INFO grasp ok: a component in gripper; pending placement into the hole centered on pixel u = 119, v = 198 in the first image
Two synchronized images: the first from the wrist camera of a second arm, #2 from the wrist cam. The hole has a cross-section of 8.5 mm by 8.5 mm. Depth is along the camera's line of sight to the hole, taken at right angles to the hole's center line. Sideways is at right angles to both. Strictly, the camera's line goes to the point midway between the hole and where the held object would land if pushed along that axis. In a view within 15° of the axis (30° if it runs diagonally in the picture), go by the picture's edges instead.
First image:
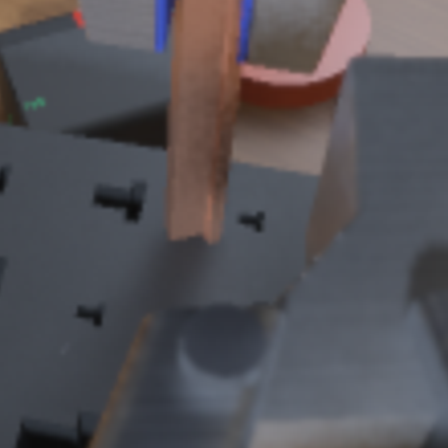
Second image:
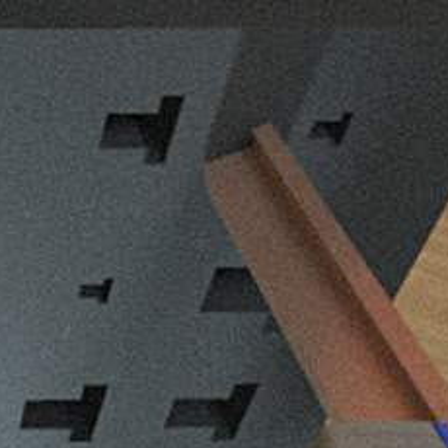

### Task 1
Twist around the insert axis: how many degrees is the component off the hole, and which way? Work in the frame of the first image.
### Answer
26°, counterclockwise

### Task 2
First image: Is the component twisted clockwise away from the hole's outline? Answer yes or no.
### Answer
No

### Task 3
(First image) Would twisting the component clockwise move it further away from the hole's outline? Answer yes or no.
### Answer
No

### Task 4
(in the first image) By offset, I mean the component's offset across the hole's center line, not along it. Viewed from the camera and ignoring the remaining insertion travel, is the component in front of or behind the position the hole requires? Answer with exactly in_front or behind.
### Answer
in_front

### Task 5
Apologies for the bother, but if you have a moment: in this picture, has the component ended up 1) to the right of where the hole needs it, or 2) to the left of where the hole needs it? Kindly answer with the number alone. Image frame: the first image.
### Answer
1

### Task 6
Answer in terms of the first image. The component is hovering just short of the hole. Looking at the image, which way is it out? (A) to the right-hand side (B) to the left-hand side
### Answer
A

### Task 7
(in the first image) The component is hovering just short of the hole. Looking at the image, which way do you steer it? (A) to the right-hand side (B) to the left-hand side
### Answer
B
